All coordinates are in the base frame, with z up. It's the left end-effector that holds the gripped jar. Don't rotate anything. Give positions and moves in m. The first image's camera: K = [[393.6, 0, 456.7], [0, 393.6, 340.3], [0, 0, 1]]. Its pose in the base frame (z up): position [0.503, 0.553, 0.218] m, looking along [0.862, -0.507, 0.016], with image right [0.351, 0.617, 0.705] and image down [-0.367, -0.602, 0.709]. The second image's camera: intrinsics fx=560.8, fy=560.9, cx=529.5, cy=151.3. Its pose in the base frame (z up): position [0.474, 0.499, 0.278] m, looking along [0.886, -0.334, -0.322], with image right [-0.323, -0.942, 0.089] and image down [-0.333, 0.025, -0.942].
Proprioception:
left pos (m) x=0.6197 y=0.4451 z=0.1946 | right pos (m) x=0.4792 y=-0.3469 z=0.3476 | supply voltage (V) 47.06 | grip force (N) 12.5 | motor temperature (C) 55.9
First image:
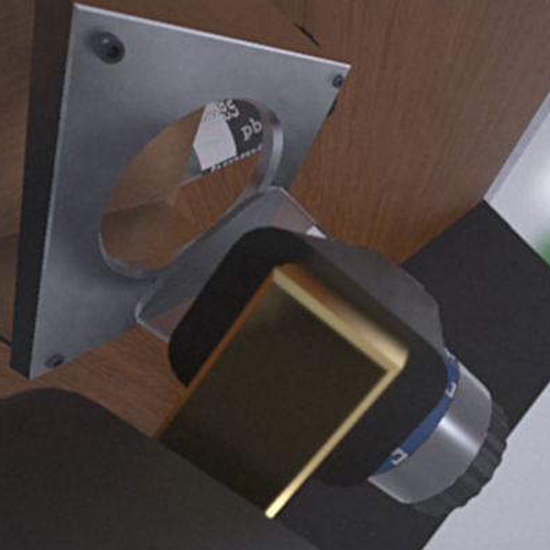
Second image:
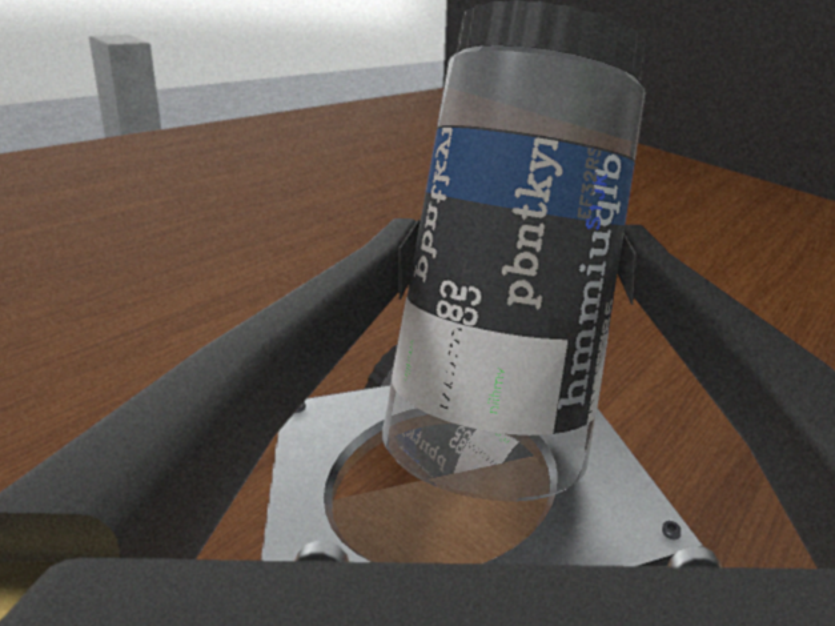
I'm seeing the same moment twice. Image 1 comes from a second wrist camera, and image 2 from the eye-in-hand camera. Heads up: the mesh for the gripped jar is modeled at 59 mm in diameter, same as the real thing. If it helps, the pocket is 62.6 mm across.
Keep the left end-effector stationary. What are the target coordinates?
x=0.6197 y=0.4451 z=0.1946
